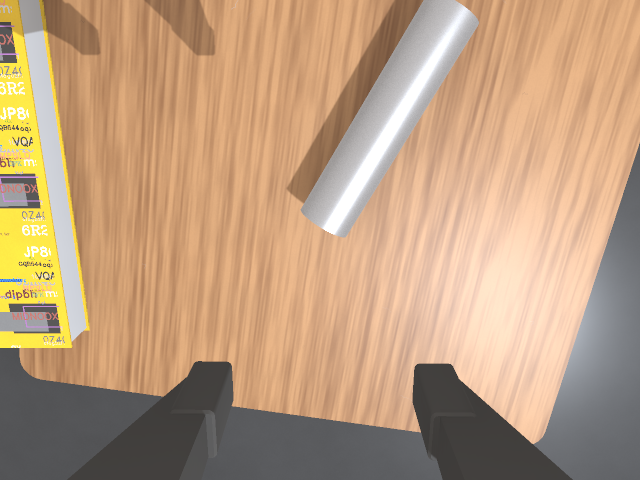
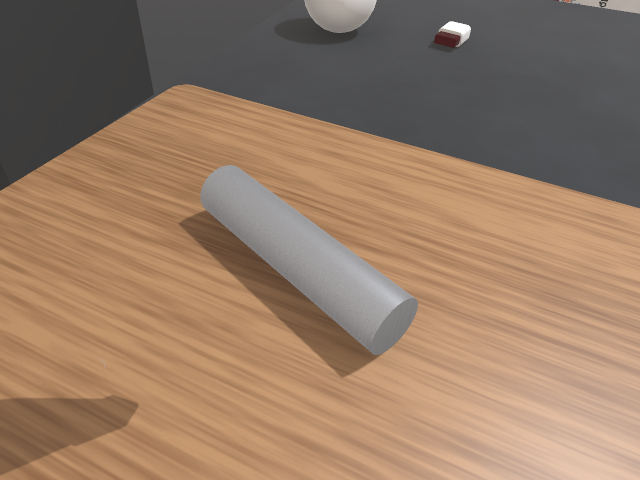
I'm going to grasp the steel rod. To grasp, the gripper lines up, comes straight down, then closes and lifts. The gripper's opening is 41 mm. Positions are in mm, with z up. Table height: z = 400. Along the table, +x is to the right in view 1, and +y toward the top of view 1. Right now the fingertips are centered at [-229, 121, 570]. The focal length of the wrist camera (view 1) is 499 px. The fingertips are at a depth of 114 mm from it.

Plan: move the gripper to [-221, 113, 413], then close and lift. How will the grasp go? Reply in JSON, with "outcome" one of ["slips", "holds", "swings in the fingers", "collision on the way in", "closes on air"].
{"outcome": "slips"}
